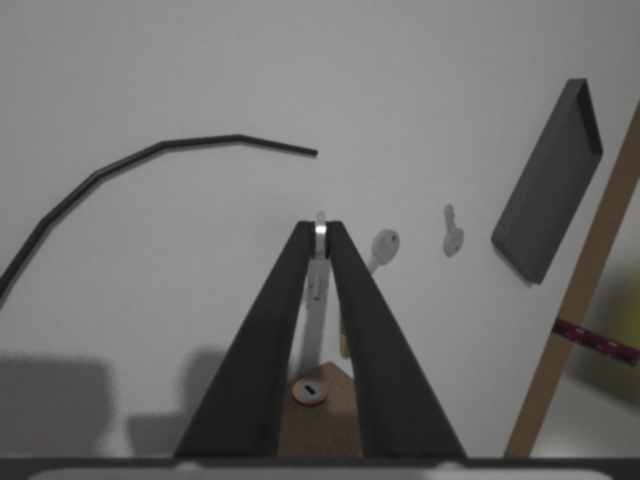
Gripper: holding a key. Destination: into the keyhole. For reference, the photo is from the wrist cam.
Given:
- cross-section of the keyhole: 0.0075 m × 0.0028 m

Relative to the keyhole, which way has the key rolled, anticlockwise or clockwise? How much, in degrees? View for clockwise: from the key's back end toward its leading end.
Clockwise, 38°
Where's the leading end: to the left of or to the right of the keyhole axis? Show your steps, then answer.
Leading end at (316, 299), keyhole at (310, 390)
Gap along the axis ≈ 51.0 mm
Pushed straight in, it lands at (314, 385)
Its miss has a component of 4.3 px to the right
Scale that way ≈ 1.92 px/mm
Offset = 4.3 / 1.92 = 2.2 mm
Answer: Right
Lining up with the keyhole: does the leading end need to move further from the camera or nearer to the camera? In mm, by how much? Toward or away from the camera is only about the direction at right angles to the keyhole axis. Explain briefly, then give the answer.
Leading end at (316, 299), keyhole at (310, 390)
Gap along the axis ≈ 51.0 mm
Pushed straight in, it lands at (314, 385)
Its miss has a component of 4.5 px further from the camera
Scale that way ≈ 1.37 px/mm
Offset = 4.5 / 1.37 = 3.3 mm
Answer: Nearer, 3.3 mm
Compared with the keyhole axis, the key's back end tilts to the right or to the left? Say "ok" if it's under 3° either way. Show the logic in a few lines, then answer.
Leading end at (316, 299)
30 mm back along its center line: (319, 239)
If it were straight, that would be at (317, 240)
The difference has a component of 2.1 px to the right
At about 2.21 px/mm, that's 2.1 / 2.21 = 1.0 mm
Its back end leans asin(1.0 / 30) = 2° that way, so its leading end points to the left
Answer: ok
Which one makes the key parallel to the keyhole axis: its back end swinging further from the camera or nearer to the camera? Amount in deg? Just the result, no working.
Nearer, 1°
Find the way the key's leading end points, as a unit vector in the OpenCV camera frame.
[-0.05, 0.95, 0.31]
